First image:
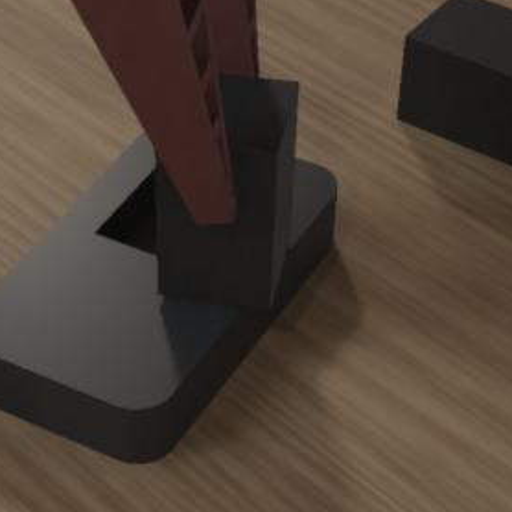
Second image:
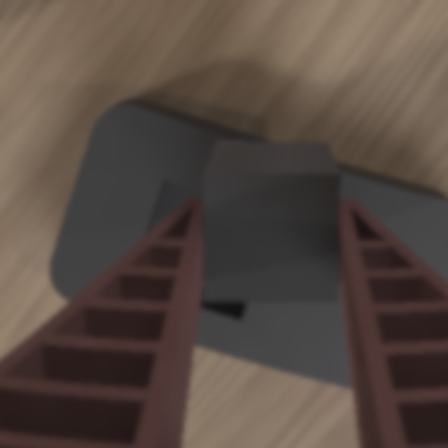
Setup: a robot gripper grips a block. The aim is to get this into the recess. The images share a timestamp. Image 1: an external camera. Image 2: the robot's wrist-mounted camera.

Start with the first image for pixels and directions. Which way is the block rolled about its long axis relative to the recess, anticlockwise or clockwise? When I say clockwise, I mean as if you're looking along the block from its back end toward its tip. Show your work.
Across its tip, its midline runs from (170, 258) to (280, 272)
Matched to the recess, that would run from (176, 248) to (274, 283)
So it's rolled about 18° anticlockwise
=> Anticlockwise
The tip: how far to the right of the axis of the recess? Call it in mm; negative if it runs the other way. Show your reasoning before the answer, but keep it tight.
Tip at (225, 265), recess at (176, 217)
Gap along the axis ≈ 1.5 mm
Pushed straight in, it lands at (224, 270)
Its miss has a component of 48.9 px to the right
Scale that way ≈ 4.14 px/mm
Offset = 48.9 / 4.14 = 11.8 mm
=> +11.8
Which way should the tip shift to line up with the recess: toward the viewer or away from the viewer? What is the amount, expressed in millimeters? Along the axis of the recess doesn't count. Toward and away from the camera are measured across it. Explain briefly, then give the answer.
The first image: tip at (225, 265), recess at (176, 217)
The second image: tip at (271, 194), recess at (202, 251)
Let g be the gap along the axis, d the offset away from the first image's camera, and s the offset to the right in the first image
s ≈ 11.8 mm
In the first image it looks -11.4 mm out along the axis: 0.77 g + 0.63 d - 0.01 s = -11.4
In the second image it looks 12.5 mm across the axis (right is positive): -0.9 d - 0.44 s = 12.5
Solving: g = 1.4 mm, d = -19.7 mm
=> Away, 19.7 mm
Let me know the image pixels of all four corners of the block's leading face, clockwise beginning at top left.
(182, 223), (290, 237), (270, 310), (157, 294)
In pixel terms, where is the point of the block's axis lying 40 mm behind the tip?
(227, 126)
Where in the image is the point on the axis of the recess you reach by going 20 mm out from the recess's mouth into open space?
(175, 151)
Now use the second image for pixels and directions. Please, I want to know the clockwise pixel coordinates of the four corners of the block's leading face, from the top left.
(216, 140), (327, 141), (326, 245), (216, 245)
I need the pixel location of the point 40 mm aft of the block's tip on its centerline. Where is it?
(271, 234)
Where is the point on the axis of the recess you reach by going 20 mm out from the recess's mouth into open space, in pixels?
(196, 274)
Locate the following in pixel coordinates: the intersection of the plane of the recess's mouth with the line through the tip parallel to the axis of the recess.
(271, 192)
